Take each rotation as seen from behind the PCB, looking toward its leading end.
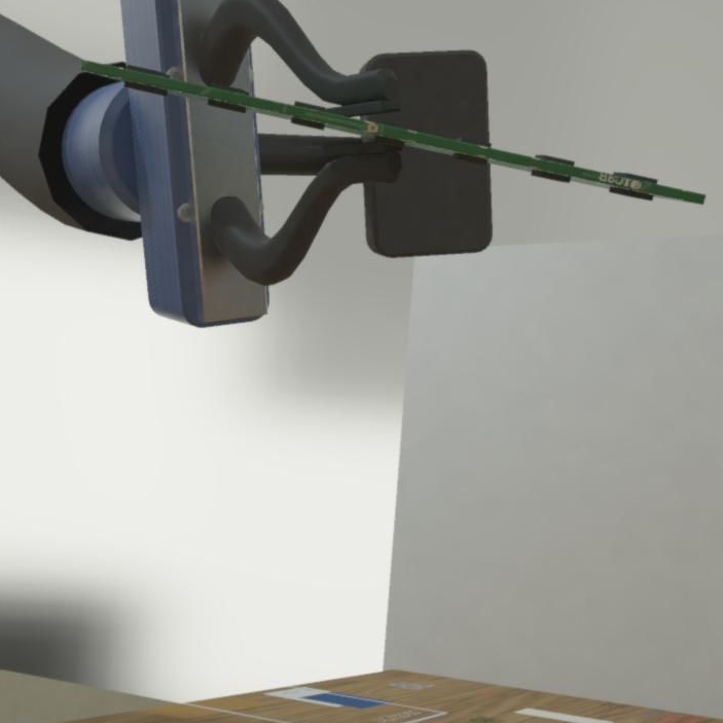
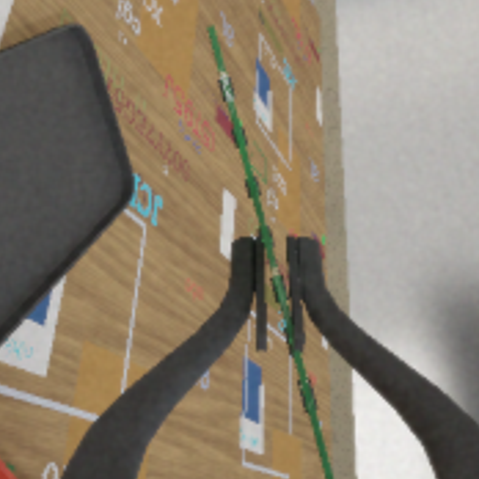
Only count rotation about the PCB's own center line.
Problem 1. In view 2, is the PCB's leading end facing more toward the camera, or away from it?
away

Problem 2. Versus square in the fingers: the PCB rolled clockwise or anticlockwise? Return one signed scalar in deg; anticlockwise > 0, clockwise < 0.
15

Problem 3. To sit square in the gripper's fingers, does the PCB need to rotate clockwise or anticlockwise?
clockwise
